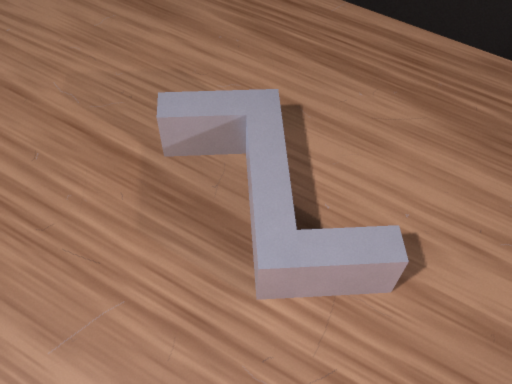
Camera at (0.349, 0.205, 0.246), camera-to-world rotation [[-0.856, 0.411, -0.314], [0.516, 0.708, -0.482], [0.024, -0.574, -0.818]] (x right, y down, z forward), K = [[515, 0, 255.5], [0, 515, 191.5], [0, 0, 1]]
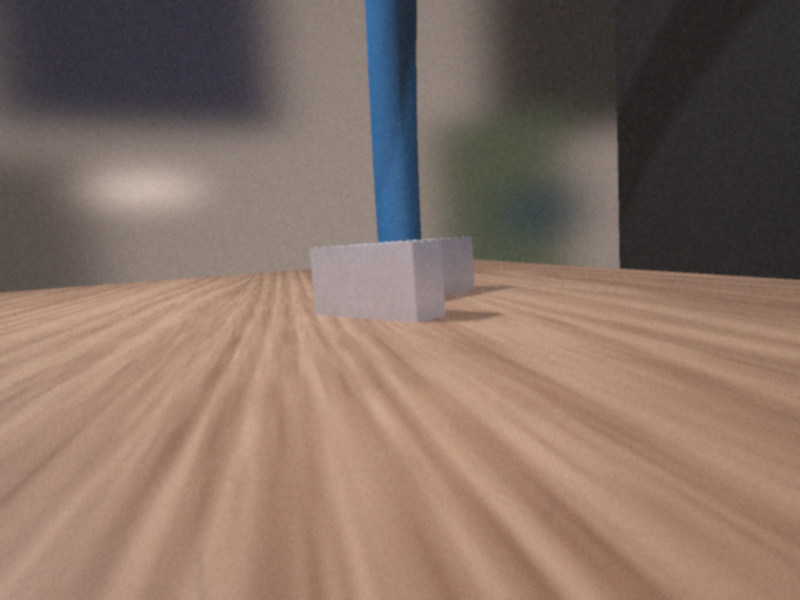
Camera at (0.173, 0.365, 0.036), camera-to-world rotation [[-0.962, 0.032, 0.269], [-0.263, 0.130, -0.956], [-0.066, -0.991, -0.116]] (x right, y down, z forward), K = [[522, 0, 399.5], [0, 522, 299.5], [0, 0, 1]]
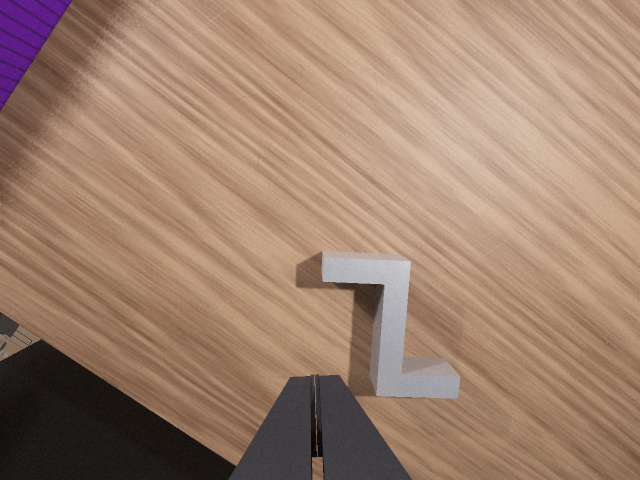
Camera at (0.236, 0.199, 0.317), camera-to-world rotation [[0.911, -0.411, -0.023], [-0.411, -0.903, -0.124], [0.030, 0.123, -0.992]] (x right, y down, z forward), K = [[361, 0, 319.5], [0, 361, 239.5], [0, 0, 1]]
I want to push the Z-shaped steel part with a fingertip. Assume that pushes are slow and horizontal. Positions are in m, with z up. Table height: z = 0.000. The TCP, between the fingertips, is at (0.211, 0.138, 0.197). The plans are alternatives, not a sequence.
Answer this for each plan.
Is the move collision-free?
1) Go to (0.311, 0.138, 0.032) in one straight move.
Yes
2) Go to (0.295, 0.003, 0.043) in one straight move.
Yes
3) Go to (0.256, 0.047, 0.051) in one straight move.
Yes
